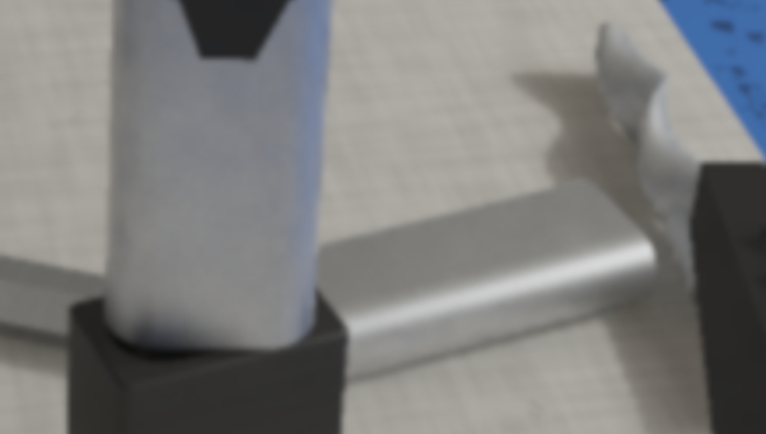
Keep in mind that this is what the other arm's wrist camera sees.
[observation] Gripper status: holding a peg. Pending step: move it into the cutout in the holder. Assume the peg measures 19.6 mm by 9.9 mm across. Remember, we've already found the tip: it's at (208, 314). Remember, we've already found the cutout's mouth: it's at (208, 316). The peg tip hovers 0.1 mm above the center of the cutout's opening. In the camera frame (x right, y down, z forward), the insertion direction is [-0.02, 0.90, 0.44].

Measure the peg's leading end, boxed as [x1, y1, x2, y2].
[105, 282, 312, 348]

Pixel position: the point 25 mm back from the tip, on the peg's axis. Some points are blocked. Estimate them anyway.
(219, 88)

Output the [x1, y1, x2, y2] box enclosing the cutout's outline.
[107, 272, 309, 361]

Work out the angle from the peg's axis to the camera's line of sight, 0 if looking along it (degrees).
53 deg

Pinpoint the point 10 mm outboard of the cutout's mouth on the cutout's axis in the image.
(212, 228)

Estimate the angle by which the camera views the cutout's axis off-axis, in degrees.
53 deg

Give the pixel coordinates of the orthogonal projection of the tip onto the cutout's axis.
(208, 314)

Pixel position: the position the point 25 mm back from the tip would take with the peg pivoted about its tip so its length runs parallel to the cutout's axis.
(219, 88)

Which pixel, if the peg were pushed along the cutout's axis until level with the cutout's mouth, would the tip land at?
(208, 316)

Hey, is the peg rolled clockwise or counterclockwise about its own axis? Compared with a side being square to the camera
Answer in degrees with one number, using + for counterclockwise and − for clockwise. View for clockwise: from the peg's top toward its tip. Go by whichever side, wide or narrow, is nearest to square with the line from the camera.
4

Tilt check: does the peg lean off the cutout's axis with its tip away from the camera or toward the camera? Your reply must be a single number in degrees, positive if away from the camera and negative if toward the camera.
0

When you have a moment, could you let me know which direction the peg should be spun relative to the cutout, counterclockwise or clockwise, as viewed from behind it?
Counterclockwise

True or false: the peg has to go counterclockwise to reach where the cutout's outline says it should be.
True.
